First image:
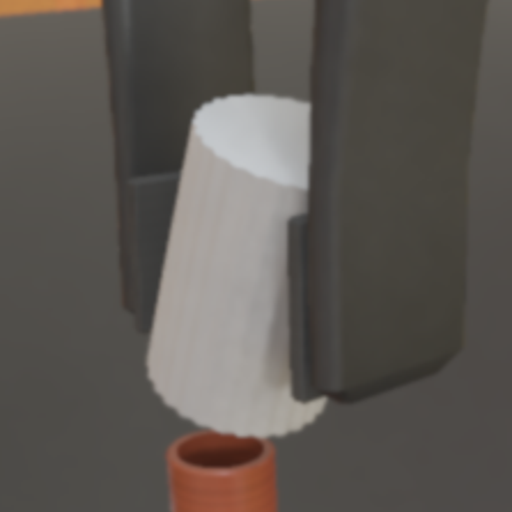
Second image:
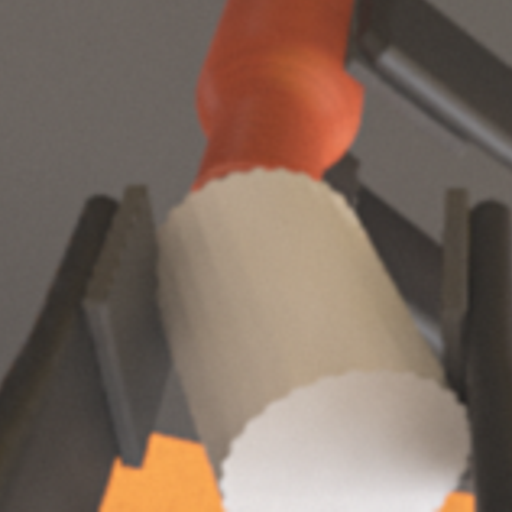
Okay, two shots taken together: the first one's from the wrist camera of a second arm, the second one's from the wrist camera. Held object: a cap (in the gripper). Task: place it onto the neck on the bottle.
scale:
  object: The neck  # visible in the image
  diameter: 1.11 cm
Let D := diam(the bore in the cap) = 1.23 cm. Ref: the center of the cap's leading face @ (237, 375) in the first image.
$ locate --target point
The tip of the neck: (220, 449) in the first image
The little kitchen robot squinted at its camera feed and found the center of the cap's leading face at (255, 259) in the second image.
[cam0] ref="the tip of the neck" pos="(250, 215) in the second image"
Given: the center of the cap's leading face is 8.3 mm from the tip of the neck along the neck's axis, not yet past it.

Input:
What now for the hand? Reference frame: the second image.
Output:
Swing the cap's back end 20.7 degrees to the left and 6.6 degrees away from the viewer, pivoting on its leading end. Shift the cap 1 mm to the left and 2 mm away from the viewer. Then guide it straight on.
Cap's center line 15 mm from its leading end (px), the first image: (268, 248)
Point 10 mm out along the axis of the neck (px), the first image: (215, 357)
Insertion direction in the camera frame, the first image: [-0.01, 0.98, 0.22]
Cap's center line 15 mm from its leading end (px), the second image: (304, 370)
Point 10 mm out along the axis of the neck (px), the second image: (233, 284)
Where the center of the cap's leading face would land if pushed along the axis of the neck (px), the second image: (268, 203)
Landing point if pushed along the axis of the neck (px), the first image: (241, 451)

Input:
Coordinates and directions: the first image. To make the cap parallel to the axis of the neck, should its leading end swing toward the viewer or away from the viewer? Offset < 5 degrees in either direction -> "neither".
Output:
Toward

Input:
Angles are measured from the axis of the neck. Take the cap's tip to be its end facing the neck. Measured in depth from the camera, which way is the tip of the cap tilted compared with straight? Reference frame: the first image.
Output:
Away from the camera
